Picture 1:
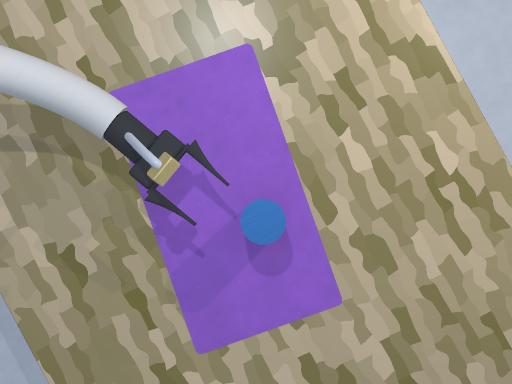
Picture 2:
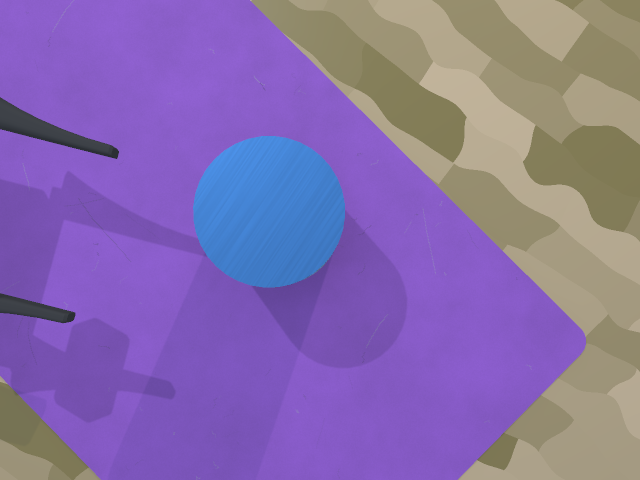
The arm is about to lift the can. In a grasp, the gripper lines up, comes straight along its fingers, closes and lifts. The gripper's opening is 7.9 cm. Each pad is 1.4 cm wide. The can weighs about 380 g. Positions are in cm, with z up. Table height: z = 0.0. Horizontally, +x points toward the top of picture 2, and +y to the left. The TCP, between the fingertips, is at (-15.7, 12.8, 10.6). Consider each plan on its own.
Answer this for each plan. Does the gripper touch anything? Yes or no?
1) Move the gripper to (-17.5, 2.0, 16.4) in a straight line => No
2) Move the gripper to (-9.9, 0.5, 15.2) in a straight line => No
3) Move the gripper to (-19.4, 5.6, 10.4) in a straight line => Yes
